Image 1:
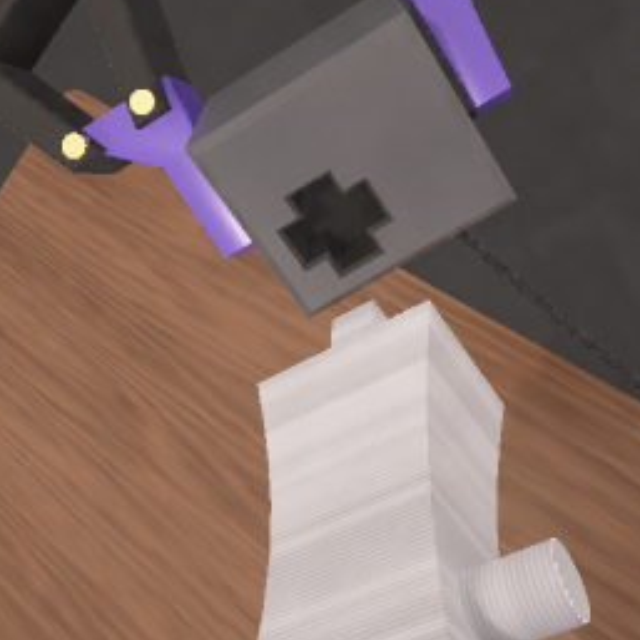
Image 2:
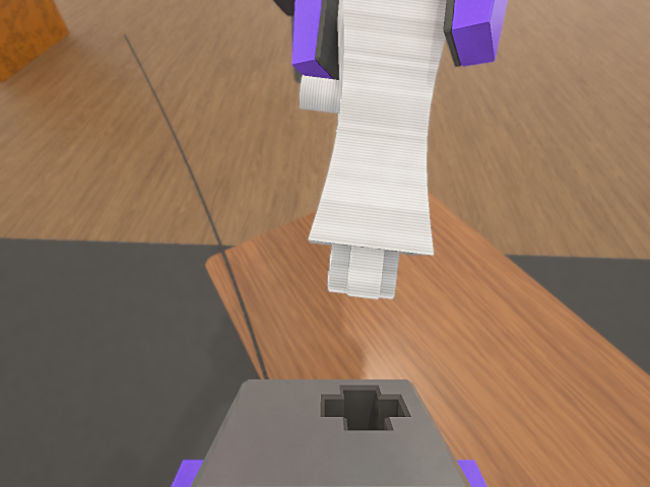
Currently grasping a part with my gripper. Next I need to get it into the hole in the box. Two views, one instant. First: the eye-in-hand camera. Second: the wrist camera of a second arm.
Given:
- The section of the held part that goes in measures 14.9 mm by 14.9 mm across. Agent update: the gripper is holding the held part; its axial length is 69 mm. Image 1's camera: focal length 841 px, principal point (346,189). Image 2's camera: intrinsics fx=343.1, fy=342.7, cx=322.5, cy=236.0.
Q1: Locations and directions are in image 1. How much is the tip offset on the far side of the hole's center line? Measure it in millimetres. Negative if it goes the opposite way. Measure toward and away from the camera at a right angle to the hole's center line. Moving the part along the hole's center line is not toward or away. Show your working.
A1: Image 1: tip at (380,343), hole at (335,225)
Image 2: tip at (359,293), hole at (363,404)
Let g be the gap along the axis, d the offset away from image 1's camera, and s the offset to the right in image 1
s ≈ 4.8 mm
In image 1 it looks 17.3 mm out along the axis: 0.39 g + 0.92 d - 0.04 s = 17.3
In image 2 it looks 23.1 mm out along the axis: 0.88 g + 0.44 d + 0.16 s = 23.1
Solving: g = 20.1 mm, d = 10.5 mm
Answer: +10.5
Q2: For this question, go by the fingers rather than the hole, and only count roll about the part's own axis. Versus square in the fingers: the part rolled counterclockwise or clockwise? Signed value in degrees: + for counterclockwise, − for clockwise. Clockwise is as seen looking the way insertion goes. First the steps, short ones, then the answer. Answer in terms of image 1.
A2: Across its tip, its midline runs from (338,363) to (423,322)
Square in the fingers, that would run from (330,344) to (429,343)
So it's rolled about 31° counterclockwise
Answer: +31
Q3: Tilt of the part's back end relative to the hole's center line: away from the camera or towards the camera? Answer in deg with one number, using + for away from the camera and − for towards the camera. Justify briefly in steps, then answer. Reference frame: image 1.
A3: If it were straight, the part would be seen about 31° from end-on
It's seen about 39° from end-on
Its back end leans 39 - 31 = 8° away from the camera, so its tip points towards the camera
Answer: +8
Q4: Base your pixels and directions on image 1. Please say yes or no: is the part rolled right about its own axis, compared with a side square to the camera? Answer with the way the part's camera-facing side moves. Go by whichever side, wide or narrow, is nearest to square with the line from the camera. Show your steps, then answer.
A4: Across its tip, its midline runs from (338,363) to (423,322)
Square to the camera, that would run from (330,344) to (429,342)
So it's rolled about 30° left
Answer: no
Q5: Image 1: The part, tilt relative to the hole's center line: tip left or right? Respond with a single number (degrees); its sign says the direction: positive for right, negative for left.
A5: +4
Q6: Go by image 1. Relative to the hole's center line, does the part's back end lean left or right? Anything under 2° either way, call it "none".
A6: left
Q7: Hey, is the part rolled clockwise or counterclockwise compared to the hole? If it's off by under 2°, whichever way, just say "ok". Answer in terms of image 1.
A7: ok
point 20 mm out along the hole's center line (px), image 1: (338,281)
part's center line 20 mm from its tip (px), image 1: (382,448)
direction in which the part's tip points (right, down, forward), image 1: [0.02, -0.48, 0.88]
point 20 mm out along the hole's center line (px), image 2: (363,305)
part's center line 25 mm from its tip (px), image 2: (371,187)
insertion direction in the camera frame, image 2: [0.00, 1.00, 0.04]
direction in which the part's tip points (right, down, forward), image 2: [-0.12, 0.99, -0.05]
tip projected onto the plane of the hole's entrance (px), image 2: (358,378)
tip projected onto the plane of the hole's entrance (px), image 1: (371,280)
